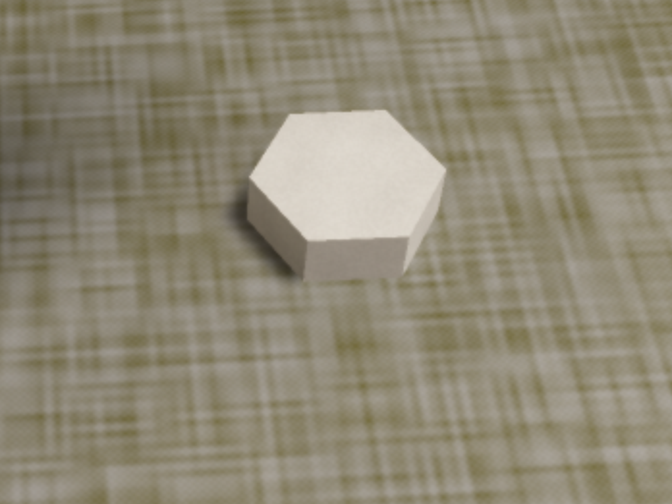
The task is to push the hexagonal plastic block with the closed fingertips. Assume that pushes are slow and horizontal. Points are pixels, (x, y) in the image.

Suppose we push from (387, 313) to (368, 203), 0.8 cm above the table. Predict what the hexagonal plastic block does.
It slides, and turns counterclockwise by about 25° (seen from above).
